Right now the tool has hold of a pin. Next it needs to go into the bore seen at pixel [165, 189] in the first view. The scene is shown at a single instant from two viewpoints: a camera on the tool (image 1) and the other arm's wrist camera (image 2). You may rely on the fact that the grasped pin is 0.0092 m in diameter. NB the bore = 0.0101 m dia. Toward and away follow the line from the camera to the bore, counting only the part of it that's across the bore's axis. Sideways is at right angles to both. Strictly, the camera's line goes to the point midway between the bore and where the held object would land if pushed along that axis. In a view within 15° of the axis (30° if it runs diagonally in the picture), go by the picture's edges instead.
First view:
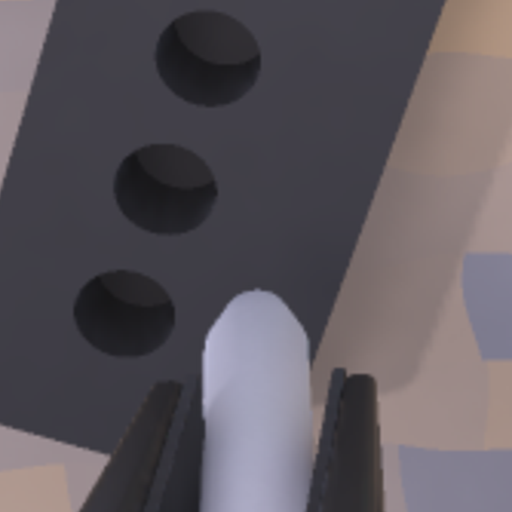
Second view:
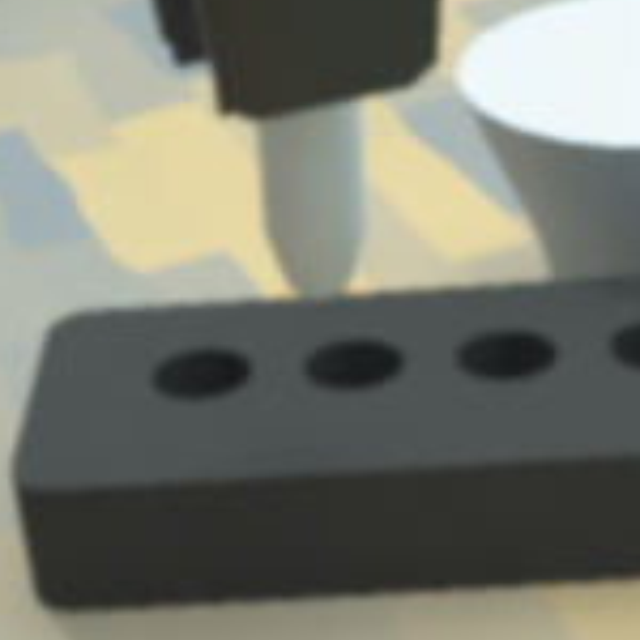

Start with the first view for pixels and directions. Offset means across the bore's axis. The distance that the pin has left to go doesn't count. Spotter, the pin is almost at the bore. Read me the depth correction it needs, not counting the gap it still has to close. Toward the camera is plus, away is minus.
+1.8 mm
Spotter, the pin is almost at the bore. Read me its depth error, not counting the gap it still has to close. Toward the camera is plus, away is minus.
-1.8 mm
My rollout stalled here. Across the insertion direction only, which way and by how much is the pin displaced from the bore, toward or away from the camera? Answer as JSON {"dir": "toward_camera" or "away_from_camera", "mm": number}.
{"dir": "away_from_camera", "mm": 1.8}
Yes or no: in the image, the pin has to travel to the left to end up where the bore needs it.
Yes
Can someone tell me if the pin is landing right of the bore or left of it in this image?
It's landing right of it.
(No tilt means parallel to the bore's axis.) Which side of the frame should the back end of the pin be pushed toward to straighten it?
Left
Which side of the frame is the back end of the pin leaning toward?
Right
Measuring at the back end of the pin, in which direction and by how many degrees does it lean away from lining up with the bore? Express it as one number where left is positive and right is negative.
-7.8°
